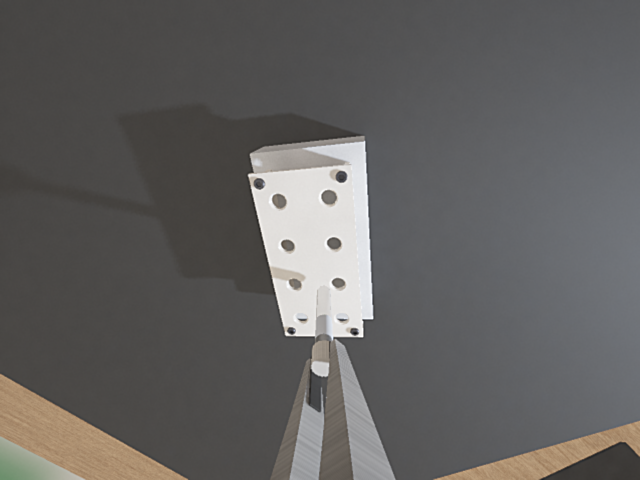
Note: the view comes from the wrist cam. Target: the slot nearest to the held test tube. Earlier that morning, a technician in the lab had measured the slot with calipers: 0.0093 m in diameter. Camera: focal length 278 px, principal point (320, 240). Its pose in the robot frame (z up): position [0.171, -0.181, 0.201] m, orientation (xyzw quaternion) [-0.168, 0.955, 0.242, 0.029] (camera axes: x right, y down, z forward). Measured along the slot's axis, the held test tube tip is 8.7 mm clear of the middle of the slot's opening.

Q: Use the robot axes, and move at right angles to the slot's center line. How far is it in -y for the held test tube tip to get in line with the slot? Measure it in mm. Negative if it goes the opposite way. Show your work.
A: Move right ≈ 8.1 mm, along [-0.98, -0.20, 0.00]
Move away from the camera ≈ -0.5 mm, along [-0.20, 0.98, 0.00]
y: 8.1 × -0.2 + -0.5 × 0.98 = -2.1 mm
Final answer: 2.1

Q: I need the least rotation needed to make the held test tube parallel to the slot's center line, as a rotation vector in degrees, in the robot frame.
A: [-7, 5, 0]

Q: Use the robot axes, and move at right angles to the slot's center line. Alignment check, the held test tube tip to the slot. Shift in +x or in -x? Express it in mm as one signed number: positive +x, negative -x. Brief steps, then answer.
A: Move right ≈ 8.1 mm, along [-0.98, -0.20, 0.00]
Move away from the camera ≈ -0.5 mm, along [-0.20, 0.98, 0.00]
x: 8.1 × -0.98 + -0.5 × -0.2 = -7.8 mm
Final answer: -7.8

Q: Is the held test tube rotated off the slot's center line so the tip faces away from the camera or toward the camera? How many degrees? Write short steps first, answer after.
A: If it were straight, the held test tube would be seen about 38° from end-on
It's seen about 32° from end-on
Its tail end leans 38 - 32 = 6° toward the camera, so its tip points away from the camera
Final answer: 6° away

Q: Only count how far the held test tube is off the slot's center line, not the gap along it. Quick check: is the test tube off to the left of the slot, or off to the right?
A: It's off to the left.

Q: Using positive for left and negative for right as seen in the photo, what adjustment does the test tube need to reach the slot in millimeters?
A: -8.1 mm
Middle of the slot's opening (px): (337, 284)
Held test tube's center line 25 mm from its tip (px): (323, 316)
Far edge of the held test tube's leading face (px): (323, 296)
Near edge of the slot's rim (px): (338, 278)
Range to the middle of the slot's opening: 18.1 cm
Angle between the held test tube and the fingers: 0°
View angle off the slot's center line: 36°
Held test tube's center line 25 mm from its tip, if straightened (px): (318, 319)
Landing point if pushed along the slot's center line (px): (325, 282)
